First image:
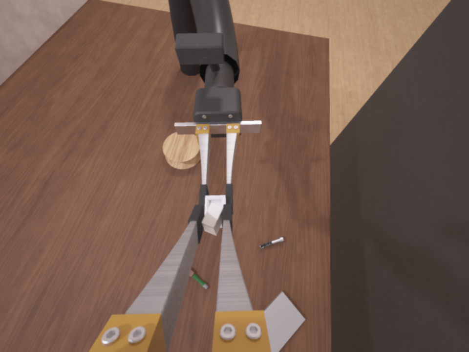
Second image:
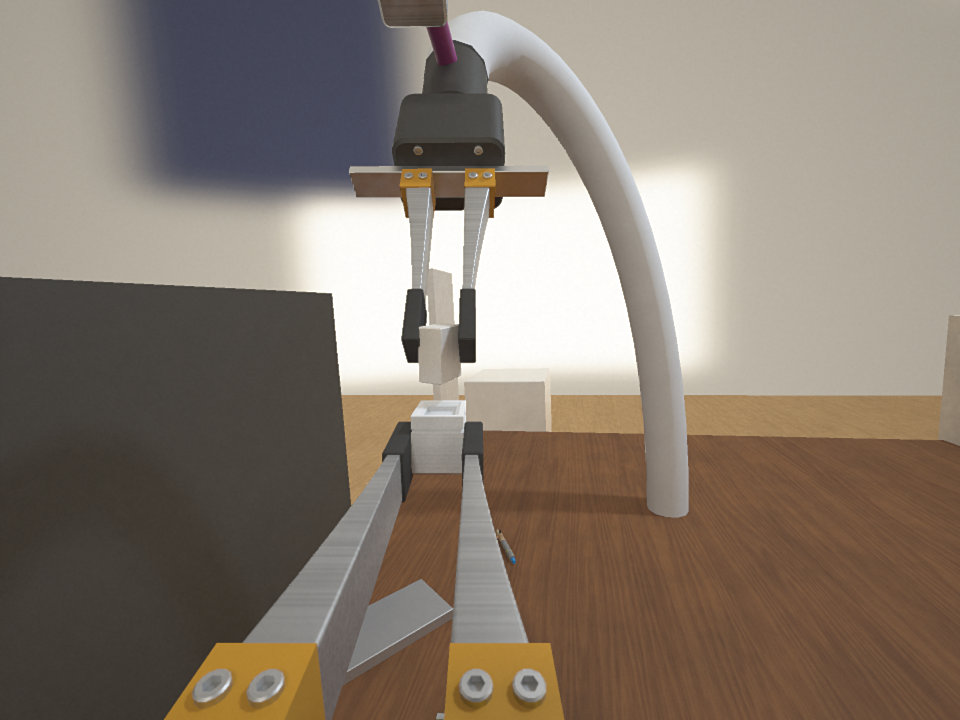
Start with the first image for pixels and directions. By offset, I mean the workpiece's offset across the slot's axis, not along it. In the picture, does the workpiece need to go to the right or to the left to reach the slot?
It needs to go to the left.

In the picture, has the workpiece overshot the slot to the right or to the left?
It has overshot to the right.

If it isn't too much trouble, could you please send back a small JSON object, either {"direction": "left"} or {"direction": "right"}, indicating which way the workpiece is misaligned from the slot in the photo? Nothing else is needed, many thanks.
{"direction": "right"}

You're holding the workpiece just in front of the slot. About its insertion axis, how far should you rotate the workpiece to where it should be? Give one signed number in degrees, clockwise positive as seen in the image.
-24.0°

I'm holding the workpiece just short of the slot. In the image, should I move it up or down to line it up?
up

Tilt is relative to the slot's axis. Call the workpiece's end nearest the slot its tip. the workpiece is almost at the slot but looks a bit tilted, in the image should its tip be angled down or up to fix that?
its tip should be angled up.

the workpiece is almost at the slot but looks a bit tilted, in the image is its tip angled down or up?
its tip is angled down.

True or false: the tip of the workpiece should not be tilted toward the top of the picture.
False

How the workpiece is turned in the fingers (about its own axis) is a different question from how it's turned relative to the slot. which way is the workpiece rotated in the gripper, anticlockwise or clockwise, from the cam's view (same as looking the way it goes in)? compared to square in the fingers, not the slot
clockwise
